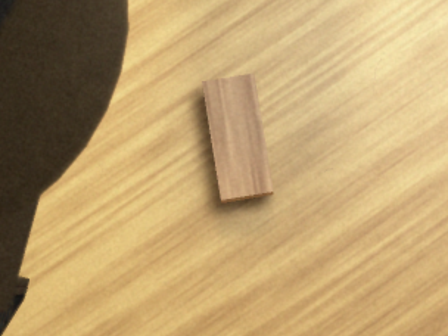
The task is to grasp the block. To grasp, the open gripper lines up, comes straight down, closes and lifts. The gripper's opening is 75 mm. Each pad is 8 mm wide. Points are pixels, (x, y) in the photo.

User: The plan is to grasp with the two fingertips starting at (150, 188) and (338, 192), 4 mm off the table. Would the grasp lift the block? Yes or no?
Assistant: Yes
